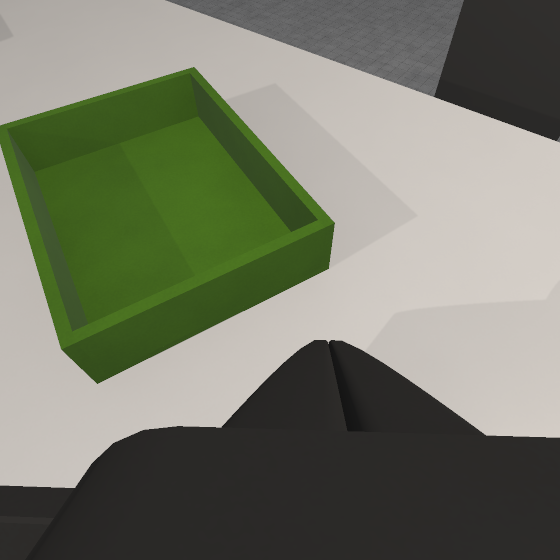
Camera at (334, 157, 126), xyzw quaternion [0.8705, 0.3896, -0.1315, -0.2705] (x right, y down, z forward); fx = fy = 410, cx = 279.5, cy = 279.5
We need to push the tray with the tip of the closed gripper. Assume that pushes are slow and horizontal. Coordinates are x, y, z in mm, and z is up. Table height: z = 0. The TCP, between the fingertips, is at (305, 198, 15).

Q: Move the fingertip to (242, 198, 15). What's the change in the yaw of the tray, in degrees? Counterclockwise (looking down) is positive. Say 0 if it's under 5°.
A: 0

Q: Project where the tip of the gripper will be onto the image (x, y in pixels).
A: (200, 240)

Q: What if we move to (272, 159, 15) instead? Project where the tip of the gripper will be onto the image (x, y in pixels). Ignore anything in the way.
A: (151, 365)

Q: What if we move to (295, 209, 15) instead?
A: (329, 317)

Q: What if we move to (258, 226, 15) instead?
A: (290, 225)

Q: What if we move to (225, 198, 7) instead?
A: (179, 227)

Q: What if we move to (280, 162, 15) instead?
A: (173, 379)

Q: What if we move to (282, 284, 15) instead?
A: (440, 185)
